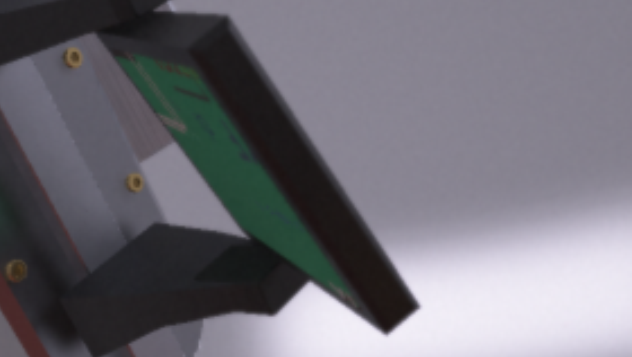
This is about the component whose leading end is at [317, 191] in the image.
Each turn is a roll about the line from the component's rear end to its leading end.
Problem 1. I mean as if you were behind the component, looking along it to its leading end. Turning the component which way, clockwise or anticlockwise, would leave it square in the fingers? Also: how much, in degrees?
anticlockwise, 11°
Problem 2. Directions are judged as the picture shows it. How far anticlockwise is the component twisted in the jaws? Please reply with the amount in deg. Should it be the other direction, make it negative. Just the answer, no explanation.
11
